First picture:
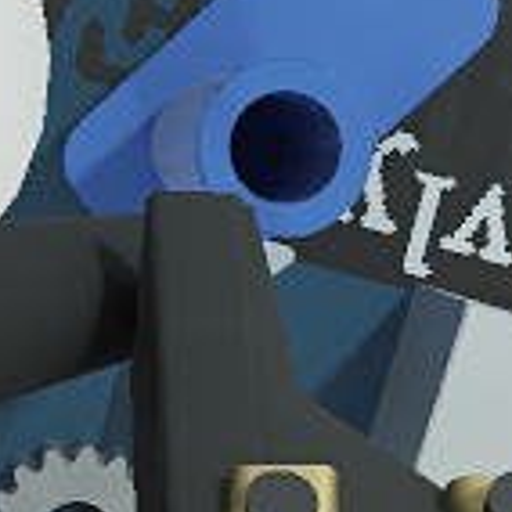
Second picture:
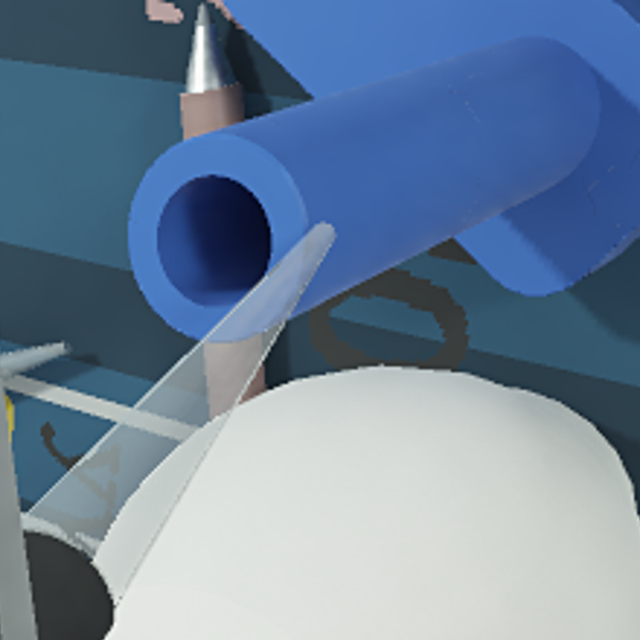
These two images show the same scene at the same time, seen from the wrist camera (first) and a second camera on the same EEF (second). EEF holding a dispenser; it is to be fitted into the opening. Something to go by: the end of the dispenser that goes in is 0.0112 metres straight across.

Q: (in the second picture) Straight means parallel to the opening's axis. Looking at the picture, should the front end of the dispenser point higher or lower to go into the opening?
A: lower

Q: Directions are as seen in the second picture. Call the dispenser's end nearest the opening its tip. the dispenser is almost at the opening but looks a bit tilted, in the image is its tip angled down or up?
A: its tip is angled up.

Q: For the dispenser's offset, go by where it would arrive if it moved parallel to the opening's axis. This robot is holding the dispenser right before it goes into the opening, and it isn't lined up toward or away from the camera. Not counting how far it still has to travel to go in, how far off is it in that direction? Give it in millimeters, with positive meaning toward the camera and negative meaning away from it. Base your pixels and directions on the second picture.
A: +12 mm

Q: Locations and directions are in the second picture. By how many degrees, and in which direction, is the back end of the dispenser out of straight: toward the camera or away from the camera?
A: 7°, away from the camera

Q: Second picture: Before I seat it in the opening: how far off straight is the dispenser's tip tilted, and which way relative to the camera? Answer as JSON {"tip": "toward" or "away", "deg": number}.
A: {"tip": "toward", "deg": 7}

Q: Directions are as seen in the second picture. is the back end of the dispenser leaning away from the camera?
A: yes
